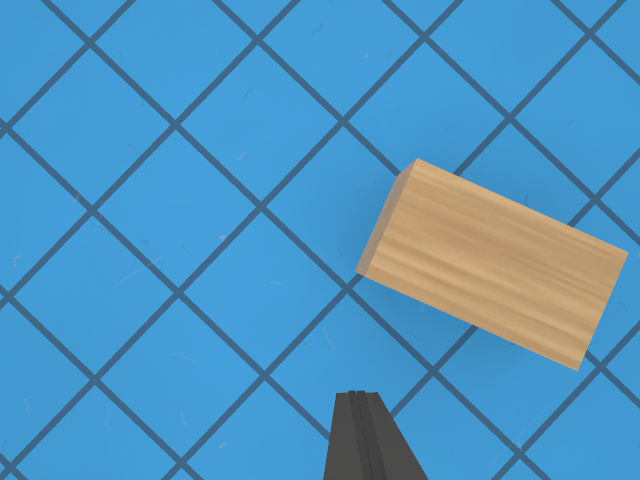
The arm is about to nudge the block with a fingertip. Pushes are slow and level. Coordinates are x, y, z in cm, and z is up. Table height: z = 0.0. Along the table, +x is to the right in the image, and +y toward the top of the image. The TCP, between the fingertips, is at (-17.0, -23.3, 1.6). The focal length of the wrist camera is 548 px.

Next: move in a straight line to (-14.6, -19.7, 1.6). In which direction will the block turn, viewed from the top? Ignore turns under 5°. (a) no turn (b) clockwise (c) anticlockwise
b
